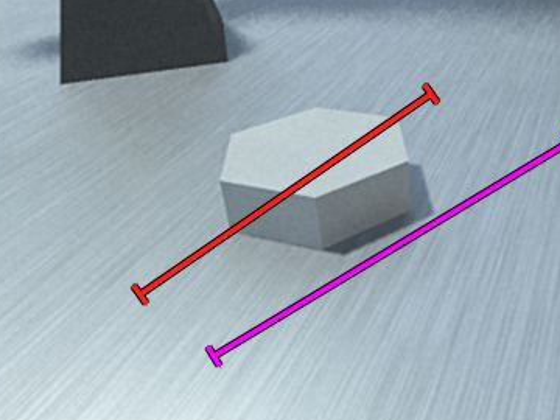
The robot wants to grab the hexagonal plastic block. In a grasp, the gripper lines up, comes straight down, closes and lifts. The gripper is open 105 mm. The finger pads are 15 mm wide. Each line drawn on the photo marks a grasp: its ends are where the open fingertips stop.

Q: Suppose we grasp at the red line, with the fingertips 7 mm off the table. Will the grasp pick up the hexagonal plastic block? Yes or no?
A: Yes
